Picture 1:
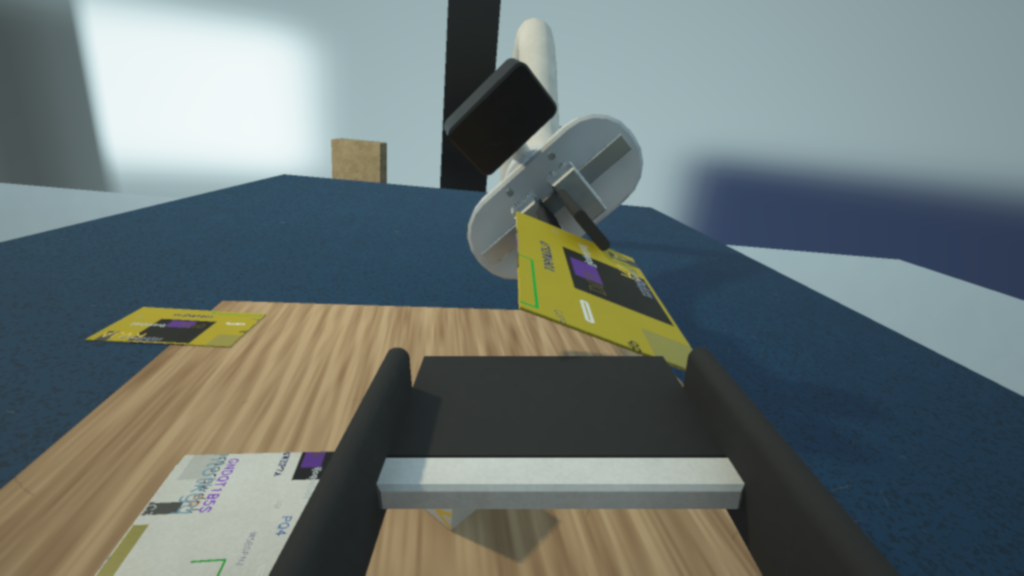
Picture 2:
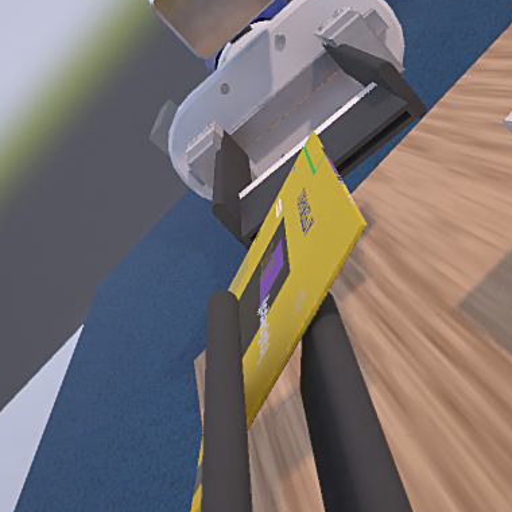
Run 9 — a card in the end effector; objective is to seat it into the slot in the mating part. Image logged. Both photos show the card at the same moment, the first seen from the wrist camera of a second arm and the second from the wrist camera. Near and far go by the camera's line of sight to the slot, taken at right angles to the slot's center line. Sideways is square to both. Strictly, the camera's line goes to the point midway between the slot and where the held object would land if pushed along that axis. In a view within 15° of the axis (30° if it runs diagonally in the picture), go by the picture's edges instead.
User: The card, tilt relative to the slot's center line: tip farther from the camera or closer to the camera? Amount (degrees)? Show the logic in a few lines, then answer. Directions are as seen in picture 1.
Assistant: Tip at (618, 345)
50 mm back along its center line: (588, 268)
If it were straight, that would be at (587, 280)
The difference has a component of 10.8 px closer to the camera
At about 2.67 px/mm, that's 10.8 / 2.67 = 4.0 mm
Its back end leans asin(4.0 / 50) = 5° that way, so its tip points farther from the camera
Final answer: Farther, 5°

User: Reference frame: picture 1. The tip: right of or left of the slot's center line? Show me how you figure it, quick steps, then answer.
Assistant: Tip at (618, 345), slot at (543, 365)
Gap along the axis ≈ 4.0 mm
Pushed straight in, it lands at (622, 352)
Its miss has a component of 79.1 px right
Scale that way ≈ 4.11 px/mm
Offset = 79.1 / 4.11 = 19.2 mm
Final answer: Right

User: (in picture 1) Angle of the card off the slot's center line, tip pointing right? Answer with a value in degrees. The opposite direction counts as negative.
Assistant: -1

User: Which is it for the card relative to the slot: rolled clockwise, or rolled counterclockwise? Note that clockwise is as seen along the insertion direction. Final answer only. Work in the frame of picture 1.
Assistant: Counterclockwise

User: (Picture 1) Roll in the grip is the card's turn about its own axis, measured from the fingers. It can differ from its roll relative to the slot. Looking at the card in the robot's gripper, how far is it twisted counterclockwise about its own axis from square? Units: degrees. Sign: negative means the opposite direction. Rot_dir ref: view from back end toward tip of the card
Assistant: -26
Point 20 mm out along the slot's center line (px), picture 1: (538, 330)
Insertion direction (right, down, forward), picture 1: [0.00, 0.34, -0.94]
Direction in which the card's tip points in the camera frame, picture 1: [0.00, 0.42, -0.91]
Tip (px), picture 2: (267, 218)
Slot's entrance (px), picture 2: (327, 179)
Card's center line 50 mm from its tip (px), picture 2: (269, 288)
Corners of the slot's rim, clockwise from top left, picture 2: (249, 237), (405, 110), (410, 116), (254, 243)
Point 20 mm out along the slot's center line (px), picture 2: (339, 202)
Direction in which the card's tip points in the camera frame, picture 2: [0.09, -0.25, 0.96]
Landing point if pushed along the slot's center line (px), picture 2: (266, 213)
